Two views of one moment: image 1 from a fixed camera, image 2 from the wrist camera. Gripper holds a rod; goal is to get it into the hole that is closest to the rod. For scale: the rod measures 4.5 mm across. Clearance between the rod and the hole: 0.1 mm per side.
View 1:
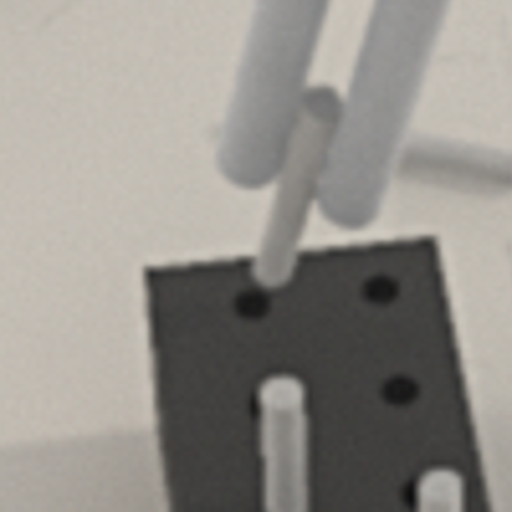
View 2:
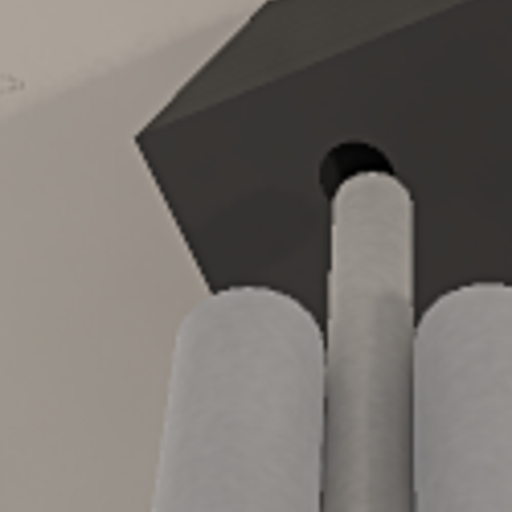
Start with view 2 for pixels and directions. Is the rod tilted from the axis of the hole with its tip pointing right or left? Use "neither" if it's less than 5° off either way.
left
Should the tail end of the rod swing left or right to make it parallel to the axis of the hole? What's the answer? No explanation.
left
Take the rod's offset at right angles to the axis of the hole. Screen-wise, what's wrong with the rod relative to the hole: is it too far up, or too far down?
It's too far up on the screen.
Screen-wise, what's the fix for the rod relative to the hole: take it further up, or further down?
Take it further down on the screen.
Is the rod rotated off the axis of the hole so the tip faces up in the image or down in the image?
up
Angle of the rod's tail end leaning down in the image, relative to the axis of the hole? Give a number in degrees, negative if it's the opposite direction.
7
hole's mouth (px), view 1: [251, 304]
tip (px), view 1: [272, 269]
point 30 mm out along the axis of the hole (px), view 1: [242, 125]
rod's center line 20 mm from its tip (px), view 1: [298, 179]
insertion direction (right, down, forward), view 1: [-0.01, 0.48, 0.88]
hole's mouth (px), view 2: [357, 178]
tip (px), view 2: [372, 207]
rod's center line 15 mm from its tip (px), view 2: [370, 344]
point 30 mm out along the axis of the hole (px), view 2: [210, 386]
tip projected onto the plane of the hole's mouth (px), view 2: [397, 170]
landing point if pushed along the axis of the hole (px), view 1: [273, 305]
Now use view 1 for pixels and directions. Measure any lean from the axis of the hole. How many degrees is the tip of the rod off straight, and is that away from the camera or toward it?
12°, away from the camera
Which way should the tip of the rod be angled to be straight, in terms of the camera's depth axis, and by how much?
Toward the camera, 12°
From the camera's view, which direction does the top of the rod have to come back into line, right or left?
Left
